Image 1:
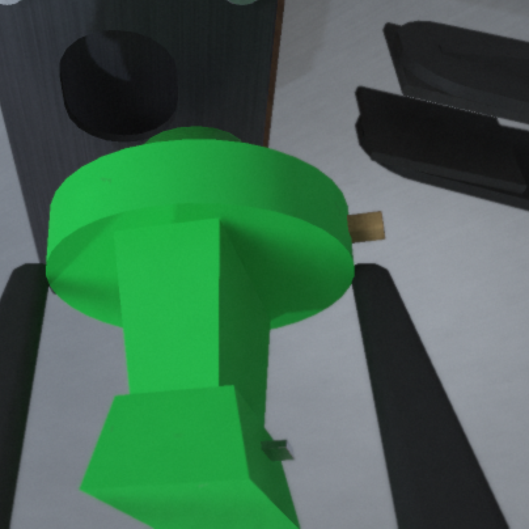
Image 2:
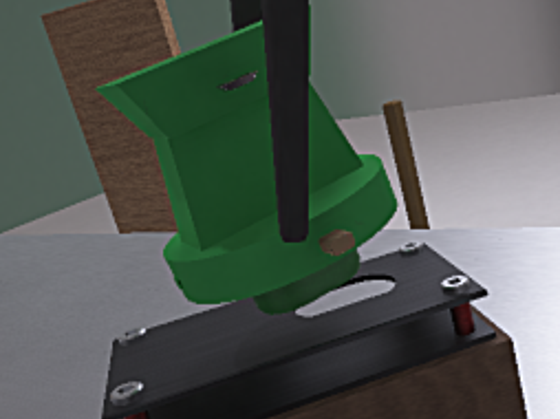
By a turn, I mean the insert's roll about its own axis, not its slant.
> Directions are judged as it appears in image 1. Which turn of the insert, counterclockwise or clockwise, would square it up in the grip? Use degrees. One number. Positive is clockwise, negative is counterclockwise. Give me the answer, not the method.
14.8
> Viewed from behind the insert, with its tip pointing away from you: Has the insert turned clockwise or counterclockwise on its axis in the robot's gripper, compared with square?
counterclockwise
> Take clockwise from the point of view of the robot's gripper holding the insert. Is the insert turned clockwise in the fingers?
no
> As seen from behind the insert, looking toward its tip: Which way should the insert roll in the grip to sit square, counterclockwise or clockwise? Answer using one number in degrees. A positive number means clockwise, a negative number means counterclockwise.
14.8
